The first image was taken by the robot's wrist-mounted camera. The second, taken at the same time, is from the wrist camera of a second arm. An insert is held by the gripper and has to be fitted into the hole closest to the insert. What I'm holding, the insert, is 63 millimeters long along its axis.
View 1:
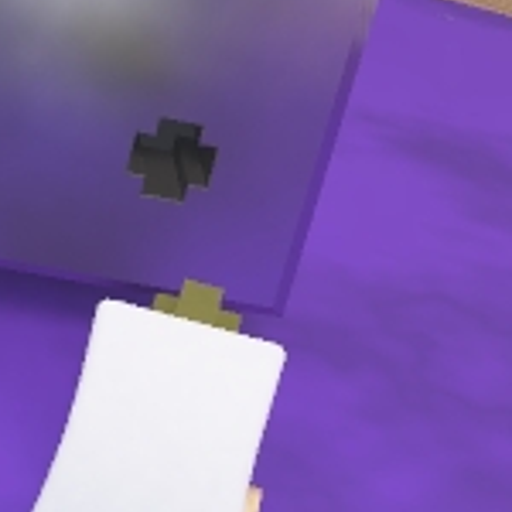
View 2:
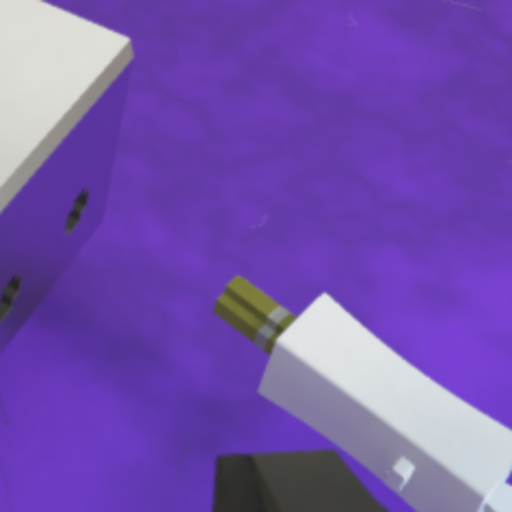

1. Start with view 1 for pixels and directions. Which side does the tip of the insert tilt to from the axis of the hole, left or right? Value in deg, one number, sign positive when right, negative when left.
+13

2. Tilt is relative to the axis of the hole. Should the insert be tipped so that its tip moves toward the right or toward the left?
Its tip should move toward the left.

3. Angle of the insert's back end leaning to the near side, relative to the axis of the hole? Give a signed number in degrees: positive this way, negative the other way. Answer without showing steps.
+3

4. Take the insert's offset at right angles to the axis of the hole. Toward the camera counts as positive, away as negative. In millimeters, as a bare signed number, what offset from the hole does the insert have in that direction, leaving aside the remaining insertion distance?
-2.0

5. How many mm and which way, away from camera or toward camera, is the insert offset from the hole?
2.0 mm away from the camera.
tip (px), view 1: [195, 319]
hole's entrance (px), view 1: [172, 160]
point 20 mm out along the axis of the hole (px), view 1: [191, 248]
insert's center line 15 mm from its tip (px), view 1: [169, 412]
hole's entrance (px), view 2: [76, 211]
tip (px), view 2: [226, 293]
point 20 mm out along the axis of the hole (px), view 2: [179, 260]
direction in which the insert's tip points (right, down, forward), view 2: [-0.73, -0.49, 0.47]
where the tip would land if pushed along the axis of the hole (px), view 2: [75, 220]
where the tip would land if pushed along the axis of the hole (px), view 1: [166, 180]
